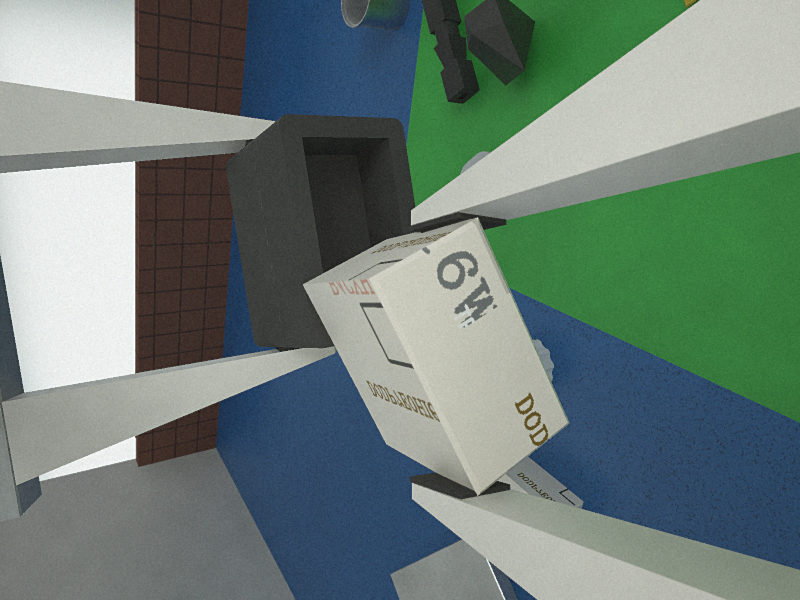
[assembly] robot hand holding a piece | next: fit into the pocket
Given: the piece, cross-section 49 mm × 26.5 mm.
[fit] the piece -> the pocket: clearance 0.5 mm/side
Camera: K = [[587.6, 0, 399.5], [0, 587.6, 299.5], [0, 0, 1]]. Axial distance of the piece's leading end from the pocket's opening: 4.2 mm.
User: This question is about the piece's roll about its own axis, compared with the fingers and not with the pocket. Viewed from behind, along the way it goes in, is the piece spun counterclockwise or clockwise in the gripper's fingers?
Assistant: counterclockwise
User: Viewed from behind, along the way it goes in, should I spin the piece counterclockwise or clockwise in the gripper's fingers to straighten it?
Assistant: clockwise
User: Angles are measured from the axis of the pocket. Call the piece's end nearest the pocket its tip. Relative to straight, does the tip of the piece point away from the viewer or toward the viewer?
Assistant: away
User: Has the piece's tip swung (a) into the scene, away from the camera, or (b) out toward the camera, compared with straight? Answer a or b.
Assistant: a
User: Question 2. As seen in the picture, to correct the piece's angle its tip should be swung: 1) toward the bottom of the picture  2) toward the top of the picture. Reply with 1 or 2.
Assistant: 1
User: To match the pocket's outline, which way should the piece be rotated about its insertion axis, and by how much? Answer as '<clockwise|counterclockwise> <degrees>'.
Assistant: clockwise 20
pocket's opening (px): (361, 227)
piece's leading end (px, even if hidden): (385, 341)
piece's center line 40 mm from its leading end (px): (458, 353)
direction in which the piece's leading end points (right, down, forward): [-0.41, 0.00, 0.91]
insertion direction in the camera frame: [-0.55, 0.06, 0.83]
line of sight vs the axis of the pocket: 32°
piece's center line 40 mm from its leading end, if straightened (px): (483, 341)
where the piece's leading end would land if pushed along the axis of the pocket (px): (377, 341)
